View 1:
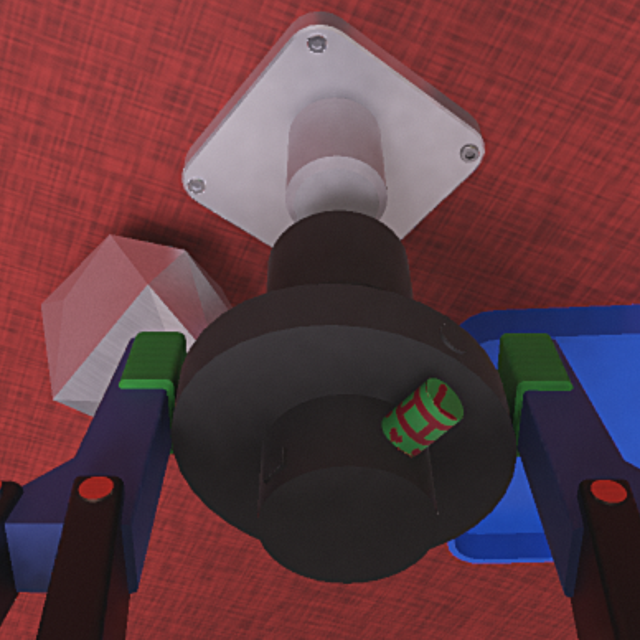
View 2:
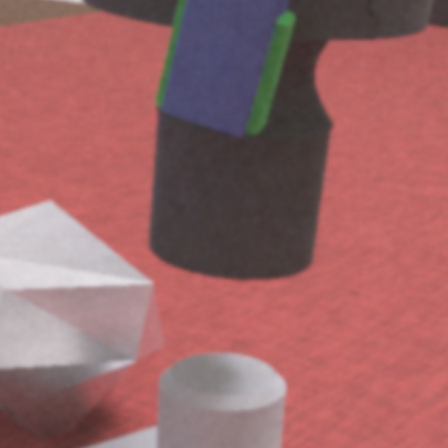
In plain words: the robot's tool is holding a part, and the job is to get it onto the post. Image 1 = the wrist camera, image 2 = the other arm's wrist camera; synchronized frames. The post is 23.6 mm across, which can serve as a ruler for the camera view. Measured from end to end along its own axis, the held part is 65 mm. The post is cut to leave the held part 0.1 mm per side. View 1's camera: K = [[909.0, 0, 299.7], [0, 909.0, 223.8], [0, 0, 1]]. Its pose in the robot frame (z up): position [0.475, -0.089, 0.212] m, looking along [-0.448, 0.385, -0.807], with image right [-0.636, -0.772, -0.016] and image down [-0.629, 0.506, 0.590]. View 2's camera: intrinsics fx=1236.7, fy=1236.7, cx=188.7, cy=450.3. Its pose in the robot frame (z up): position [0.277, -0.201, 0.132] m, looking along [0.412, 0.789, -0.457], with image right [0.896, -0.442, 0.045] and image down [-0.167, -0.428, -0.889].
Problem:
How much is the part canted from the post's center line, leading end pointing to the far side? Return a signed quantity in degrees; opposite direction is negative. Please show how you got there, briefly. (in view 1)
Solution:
If it were straight, the part would be seen about 39° from end-on
It's seen about 37° from end-on
Its rear end leans 39 - 37 = 2° to the near side, so its leading end points to the far side
Answer: 2
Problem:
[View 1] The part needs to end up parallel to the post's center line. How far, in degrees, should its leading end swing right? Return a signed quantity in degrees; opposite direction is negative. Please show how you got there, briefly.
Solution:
Leading end at [337, 268]
50 mm back along its center line: [344, 450]
If it were straight, that would be at [343, 459]
The difference has a component of 1.6 px right
At about 6.11 px/mm, that's 1.6 / 6.11 = 0.3 mm
Its rear end leans asin(0.3 / 50) = 0° that way
Answer: 0
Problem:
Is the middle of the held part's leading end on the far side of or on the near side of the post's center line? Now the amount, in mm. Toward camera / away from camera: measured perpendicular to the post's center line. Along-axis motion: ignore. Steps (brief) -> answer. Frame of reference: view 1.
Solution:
View 1: leading end at [337, 268], post at [336, 204]
View 2: leading end at [230, 251], post at [223, 373]
Let g be the gap along the axis, d the offset away from view 1's camera, and s the offset to the right in view 1
s ≈ -0.1 mm
In view 1 it looks 13.3 mm out along the axis: 0.57 g + 0.82 d = 13.3
In view 2 it looks 21.4 mm out along the axis: 0.92 g + 0.05 d - 0.4 s = 21.4
Solving: g = 23.2 mm, d = 0.1 mm
Answer: far side, 0.1 mm
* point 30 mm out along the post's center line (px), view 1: [338, 289]
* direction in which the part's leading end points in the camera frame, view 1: [0.01, -0.56, 0.83]
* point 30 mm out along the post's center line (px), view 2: [233, 214]
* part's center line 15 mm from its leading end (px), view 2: [239, 167]
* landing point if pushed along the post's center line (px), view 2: [222, 373]
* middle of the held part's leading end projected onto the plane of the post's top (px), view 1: [336, 204]
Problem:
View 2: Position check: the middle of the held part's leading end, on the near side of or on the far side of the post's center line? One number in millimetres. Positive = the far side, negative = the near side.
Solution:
0.1
